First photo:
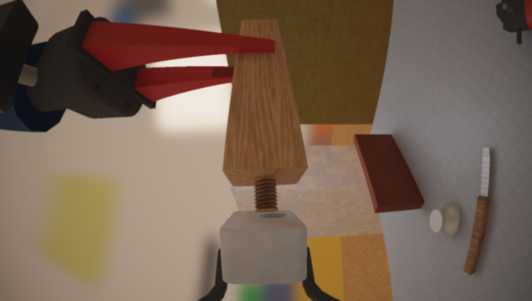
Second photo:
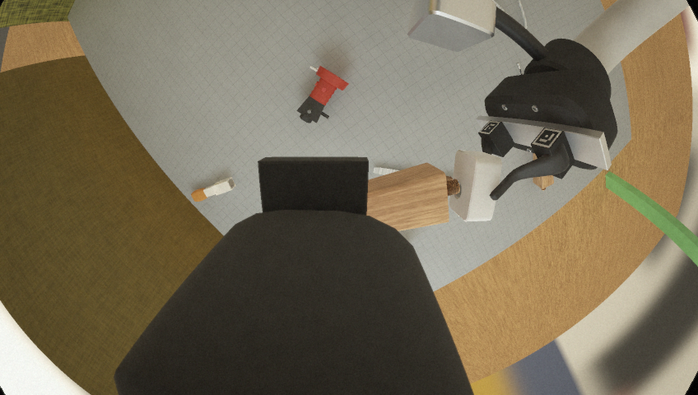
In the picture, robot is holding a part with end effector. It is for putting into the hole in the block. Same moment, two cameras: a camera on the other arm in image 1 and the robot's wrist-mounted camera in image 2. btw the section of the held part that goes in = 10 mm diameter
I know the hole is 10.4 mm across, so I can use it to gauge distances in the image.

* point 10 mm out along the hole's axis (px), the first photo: (273, 192)
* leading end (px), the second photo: (457, 186)
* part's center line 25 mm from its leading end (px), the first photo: (264, 154)
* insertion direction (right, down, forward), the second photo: [1.00, 0.00, 0.02]
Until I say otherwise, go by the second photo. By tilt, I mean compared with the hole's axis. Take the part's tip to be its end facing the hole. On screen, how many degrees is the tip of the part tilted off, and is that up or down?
13°, up
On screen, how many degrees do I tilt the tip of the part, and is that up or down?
13°, down
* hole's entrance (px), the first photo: (274, 215)
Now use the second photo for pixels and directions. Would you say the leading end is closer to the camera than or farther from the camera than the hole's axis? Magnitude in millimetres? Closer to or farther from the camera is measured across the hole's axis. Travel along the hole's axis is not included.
4.1 mm closer
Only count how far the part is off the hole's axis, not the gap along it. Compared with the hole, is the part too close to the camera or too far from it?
Too close
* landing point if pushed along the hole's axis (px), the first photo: (266, 216)
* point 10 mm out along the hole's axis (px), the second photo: (444, 189)
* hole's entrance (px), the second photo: (457, 189)
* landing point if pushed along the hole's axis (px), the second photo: (460, 186)
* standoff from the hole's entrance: 2.4 mm
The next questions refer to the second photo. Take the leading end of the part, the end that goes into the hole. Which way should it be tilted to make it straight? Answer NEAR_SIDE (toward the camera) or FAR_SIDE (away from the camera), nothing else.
FAR_SIDE
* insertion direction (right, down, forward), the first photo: [0.02, 0.99, -0.15]
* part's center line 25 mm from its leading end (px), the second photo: (422, 194)
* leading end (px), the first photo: (266, 211)
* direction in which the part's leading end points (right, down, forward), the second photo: [0.97, -0.22, -0.04]
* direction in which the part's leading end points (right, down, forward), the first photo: [0.04, 0.93, -0.37]
